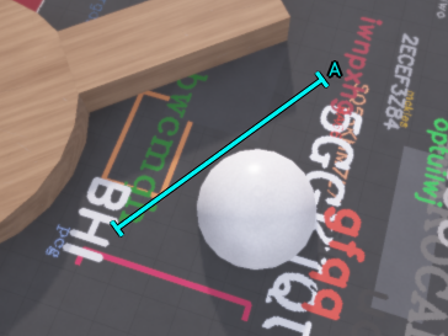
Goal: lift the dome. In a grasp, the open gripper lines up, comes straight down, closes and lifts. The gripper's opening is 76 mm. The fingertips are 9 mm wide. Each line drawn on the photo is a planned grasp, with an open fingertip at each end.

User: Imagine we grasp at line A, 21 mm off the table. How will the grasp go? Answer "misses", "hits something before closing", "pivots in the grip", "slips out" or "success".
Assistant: misses
